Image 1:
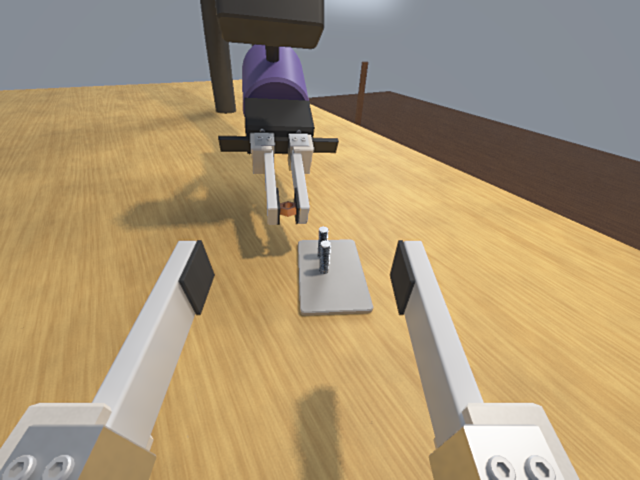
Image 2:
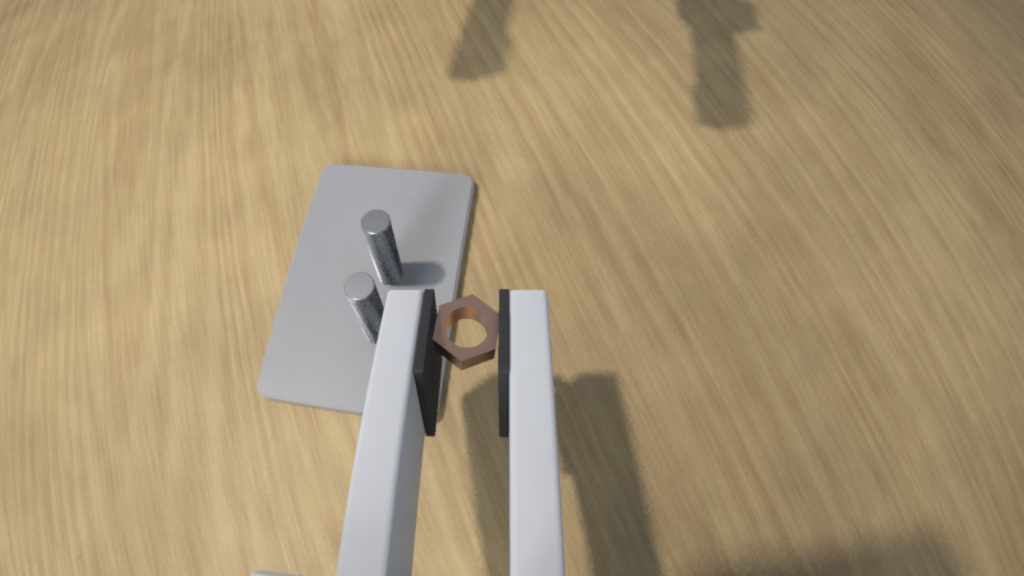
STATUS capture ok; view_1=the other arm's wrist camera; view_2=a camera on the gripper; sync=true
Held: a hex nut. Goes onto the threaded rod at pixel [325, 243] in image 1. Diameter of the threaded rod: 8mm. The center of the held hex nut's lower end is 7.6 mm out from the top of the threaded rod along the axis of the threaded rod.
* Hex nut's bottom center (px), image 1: [288, 212]
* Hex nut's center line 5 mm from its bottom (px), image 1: [287, 207]
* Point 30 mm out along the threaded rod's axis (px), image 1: [328, 209]
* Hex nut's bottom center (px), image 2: [466, 338]
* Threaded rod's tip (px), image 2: [375, 221]
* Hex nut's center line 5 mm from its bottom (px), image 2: [467, 329]
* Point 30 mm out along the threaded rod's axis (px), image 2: [354, 143]
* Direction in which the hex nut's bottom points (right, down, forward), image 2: [-0.07, 0.41, 0.91]
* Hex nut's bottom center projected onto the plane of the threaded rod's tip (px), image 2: [467, 350]
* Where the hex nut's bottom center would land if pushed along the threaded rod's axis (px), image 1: [288, 220]
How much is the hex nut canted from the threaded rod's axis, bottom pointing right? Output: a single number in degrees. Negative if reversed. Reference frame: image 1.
3
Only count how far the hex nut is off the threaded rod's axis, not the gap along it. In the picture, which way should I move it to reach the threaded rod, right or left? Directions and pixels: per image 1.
right
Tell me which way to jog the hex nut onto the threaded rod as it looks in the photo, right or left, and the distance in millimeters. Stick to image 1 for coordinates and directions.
Right, 30 millimeters
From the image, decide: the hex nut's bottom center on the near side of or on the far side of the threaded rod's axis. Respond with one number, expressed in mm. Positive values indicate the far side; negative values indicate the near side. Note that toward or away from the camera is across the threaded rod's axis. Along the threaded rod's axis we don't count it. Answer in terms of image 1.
30
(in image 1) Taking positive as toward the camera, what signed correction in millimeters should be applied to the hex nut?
+30 mm
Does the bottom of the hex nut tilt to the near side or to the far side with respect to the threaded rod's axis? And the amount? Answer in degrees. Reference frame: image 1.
Near side, 2°
